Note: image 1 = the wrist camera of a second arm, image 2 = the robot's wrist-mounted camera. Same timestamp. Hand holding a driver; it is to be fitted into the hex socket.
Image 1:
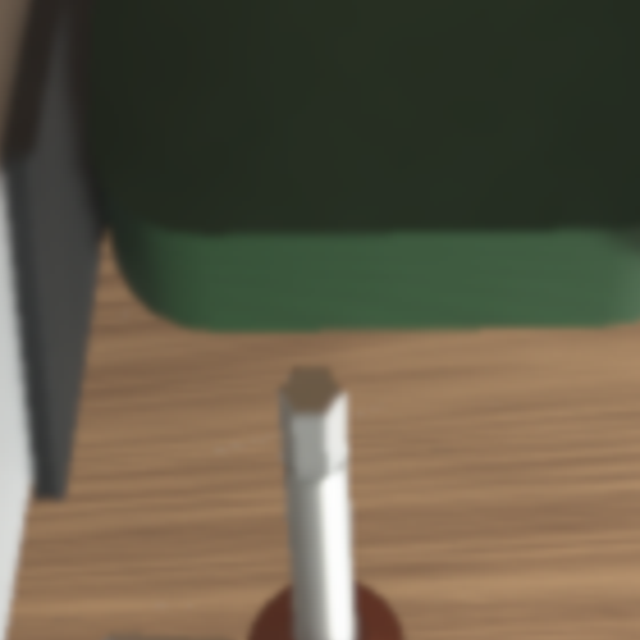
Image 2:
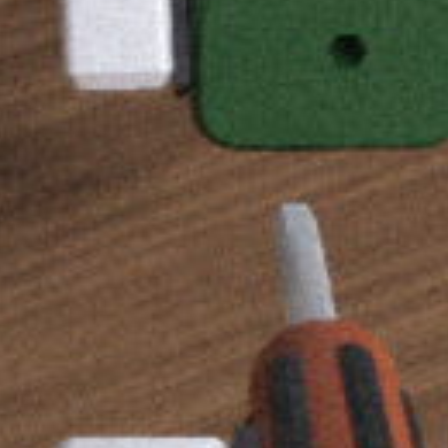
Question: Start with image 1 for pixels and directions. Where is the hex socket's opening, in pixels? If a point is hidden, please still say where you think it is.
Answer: (438, 187)
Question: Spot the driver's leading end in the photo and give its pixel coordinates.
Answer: (310, 390)
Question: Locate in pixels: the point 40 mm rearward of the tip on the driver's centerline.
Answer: (323, 618)
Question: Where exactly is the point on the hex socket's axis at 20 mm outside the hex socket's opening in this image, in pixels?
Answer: (436, 310)
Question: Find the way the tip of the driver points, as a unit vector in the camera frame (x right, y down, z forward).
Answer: [0.01, -0.63, -0.77]
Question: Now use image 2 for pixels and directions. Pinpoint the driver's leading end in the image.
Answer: (293, 220)
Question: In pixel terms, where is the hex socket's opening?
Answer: (347, 51)
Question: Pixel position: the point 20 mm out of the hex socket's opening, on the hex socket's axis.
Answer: (360, 116)
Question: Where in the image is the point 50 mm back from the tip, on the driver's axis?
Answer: (325, 402)
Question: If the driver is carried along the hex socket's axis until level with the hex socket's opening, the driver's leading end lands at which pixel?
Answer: (274, 72)
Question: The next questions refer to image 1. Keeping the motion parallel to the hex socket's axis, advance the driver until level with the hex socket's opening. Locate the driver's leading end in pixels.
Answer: (289, 148)
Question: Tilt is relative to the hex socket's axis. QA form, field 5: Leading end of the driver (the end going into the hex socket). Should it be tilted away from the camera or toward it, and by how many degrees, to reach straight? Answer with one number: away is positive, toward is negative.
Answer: -7°
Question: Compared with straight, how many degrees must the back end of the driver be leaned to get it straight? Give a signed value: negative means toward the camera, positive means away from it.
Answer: +7°
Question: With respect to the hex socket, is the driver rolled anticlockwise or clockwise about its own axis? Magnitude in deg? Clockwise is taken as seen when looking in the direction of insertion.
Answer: anticlockwise, 2 deg
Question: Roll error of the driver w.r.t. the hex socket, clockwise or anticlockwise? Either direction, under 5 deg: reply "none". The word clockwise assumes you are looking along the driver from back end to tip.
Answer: none
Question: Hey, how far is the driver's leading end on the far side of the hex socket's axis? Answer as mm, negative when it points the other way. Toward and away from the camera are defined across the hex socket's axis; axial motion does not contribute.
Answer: +3
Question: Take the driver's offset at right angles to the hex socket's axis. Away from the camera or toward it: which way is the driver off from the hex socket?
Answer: away
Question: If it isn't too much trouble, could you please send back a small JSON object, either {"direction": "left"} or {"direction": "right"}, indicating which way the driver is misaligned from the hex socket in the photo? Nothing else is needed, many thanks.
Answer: {"direction": "left"}
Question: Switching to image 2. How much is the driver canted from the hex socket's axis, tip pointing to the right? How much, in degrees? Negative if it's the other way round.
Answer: -1
